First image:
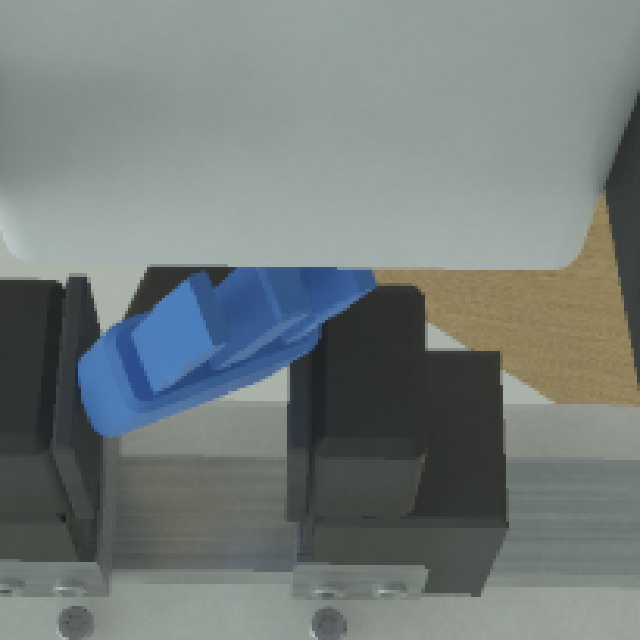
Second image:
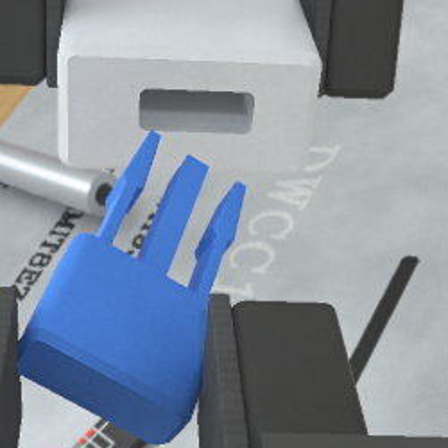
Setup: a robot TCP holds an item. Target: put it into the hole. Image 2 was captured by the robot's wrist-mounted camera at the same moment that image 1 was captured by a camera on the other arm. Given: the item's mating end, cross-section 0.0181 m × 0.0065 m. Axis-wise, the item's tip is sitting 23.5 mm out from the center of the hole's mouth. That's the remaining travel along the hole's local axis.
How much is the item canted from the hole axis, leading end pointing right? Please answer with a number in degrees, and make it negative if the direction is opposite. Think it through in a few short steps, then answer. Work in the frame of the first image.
Leading end at [284, 281]
30 mm back along its center line: [205, 344]
If it were straight, that would be at [283, 393]
The difference has a component of 79.5 px left
At about 9.72 px/mm, that's 79.5 / 9.72 = 8.2 mm
Its tail end leans asin(8.2 / 30) = 16° that way, so its leading end points right
Answer: 16
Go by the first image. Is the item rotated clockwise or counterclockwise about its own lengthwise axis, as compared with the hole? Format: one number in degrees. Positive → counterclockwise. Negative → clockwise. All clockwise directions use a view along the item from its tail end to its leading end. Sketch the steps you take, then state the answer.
Across its leading end, its midline runs from [270, 247] to [297, 316]
Matched to the hole, that would run from [285, 245] to [282, 318]
So it's rolled about 25° clockwise
Answer: -25
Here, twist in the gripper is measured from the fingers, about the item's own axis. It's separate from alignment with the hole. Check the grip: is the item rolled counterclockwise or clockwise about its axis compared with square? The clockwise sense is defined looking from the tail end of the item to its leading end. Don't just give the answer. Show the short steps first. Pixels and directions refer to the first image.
Across its leading end, its midline runs from [270, 247] to [297, 316]
Square in the fingers, that would run from [285, 245] to [283, 318]
So it's rolled about 23° clockwise
Answer: clockwise
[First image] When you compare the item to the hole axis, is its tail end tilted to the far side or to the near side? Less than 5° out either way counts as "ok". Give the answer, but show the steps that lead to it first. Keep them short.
Leading end at [284, 281]
30 mm back along its center line: [205, 344]
If it were straight, that would be at [283, 393]
The difference has a component of 42.9 px to the far side
At about 9.3 px/mm, that's 42.9 / 9.3 = 4.6 mm
Its tail end leans asin(4.6 / 30) = 9° that way, so its leading end points to the near side
Answer: far side
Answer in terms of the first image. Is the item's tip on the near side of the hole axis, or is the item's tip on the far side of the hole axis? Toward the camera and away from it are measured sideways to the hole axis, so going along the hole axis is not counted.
near side
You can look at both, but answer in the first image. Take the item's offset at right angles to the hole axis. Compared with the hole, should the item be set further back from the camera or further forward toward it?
Further back
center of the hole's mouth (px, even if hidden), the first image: [314, 151]
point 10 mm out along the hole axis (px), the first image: [312, 205]
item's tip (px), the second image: [189, 173]
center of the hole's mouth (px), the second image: [196, 111]
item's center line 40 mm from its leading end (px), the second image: [109, 366]
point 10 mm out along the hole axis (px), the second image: [199, 139]
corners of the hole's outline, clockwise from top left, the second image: [139, 88], [255, 92], [250, 134], [138, 130]
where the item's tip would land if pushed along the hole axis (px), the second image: [183, 104]
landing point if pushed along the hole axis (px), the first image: [285, 164]
